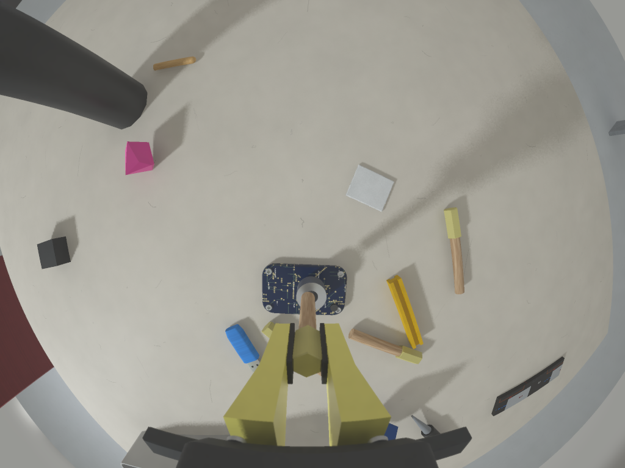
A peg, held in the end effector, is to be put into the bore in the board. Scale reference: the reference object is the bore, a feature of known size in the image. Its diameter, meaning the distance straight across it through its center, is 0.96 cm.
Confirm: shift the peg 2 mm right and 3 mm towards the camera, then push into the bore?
Not yet. That move goes the wrong way. Move the peg 2 mm right and 3 mm away from the camera. Then push it straight in.
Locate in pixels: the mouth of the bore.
(311, 297)
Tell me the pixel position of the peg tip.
(308, 298)
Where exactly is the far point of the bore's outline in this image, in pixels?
(311, 303)
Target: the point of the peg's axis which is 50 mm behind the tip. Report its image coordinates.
(307, 334)
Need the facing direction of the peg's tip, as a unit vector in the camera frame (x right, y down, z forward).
[0.01, -0.15, 0.99]
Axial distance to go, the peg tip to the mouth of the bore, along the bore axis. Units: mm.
10 mm
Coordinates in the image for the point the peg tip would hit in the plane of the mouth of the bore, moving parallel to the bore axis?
(307, 293)
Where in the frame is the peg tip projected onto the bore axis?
(311, 302)
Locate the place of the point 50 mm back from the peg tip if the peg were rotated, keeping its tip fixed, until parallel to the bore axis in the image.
(308, 333)
